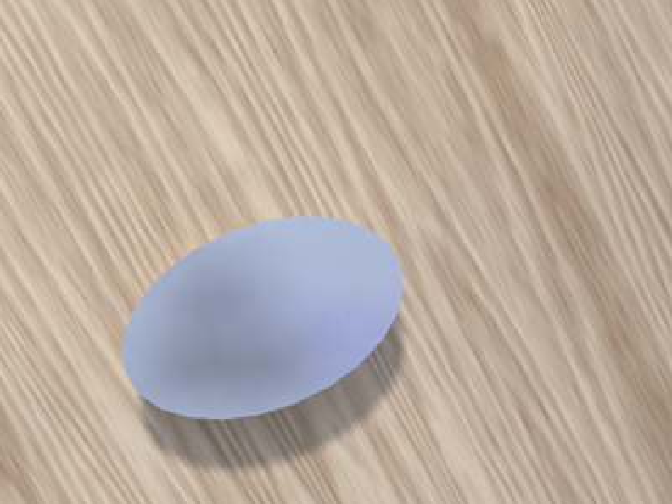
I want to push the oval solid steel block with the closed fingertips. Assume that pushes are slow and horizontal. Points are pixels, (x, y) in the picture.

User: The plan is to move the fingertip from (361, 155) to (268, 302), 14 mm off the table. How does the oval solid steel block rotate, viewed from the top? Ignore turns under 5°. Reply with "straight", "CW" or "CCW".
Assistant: straight
